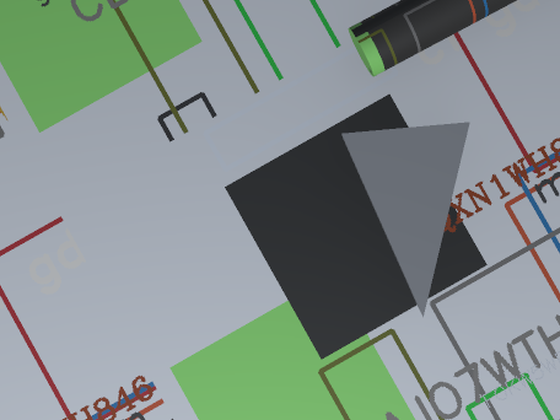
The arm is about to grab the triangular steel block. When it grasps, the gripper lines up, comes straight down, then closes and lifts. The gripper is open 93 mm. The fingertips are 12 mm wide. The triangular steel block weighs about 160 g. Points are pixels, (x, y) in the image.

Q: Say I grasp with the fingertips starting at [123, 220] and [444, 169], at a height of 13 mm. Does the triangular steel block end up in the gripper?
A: No
